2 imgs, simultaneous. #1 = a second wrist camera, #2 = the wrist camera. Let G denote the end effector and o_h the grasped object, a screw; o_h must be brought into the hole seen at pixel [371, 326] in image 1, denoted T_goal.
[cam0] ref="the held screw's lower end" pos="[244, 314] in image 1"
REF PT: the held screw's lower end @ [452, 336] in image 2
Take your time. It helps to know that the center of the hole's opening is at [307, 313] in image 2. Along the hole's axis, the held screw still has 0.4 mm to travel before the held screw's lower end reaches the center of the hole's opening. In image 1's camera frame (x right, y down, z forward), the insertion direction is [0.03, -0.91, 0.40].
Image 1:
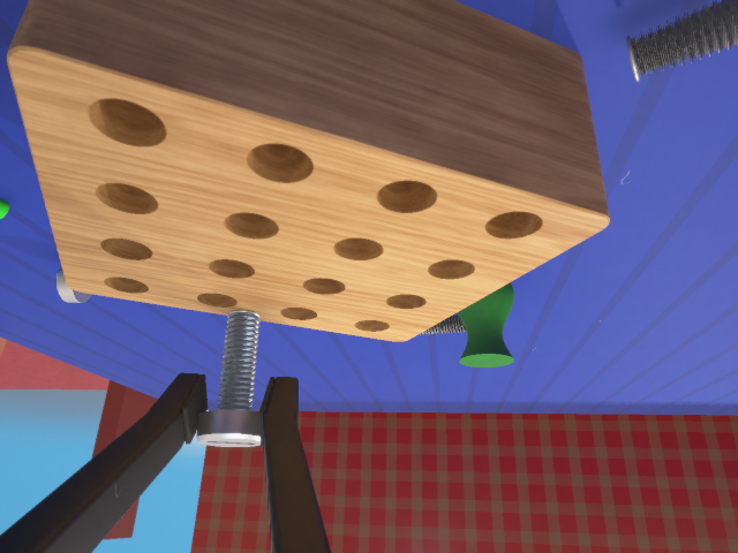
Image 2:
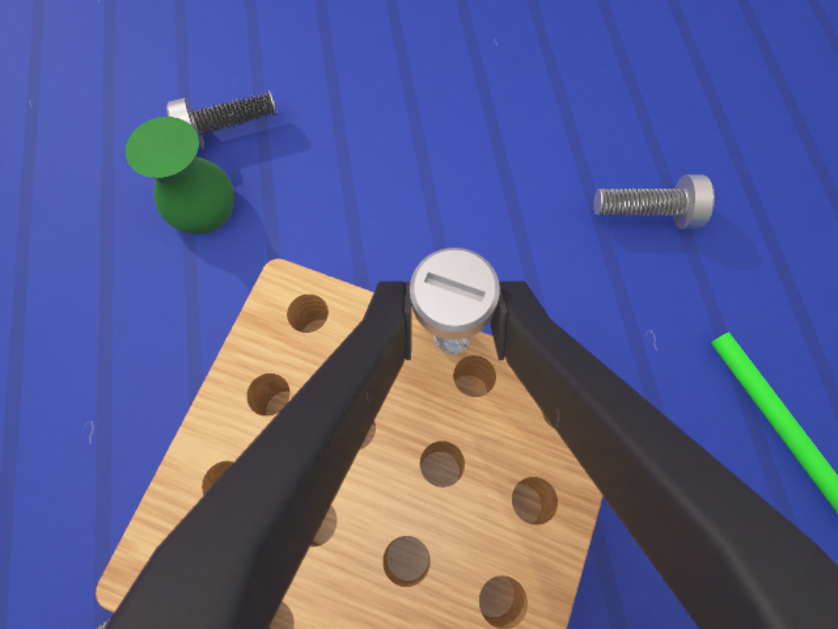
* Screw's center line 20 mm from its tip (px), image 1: [237, 379]
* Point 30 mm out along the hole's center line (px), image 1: [369, 421]
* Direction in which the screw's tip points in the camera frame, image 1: [-0.01, -0.90, 0.43]
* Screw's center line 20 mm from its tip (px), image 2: [453, 313]
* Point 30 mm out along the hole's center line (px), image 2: [284, 267]
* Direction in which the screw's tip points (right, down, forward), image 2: [0.04, 0.31, 0.95]
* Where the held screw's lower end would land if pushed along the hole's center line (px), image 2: [452, 337]
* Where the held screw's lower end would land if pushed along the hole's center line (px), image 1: [244, 313]

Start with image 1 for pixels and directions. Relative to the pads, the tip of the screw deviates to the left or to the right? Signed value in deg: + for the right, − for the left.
-2.3

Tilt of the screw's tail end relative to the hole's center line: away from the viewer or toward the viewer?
Toward

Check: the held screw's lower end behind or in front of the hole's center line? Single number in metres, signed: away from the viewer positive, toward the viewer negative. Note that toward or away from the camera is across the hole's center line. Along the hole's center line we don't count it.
-0.003

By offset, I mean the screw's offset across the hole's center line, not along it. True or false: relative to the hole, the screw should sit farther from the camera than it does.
True

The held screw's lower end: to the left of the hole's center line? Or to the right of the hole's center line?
Left

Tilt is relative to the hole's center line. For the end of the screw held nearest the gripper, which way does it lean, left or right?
right

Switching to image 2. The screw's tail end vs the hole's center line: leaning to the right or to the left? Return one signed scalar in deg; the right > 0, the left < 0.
-2.6

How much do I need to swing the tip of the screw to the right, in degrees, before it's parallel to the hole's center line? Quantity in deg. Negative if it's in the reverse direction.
-2.6
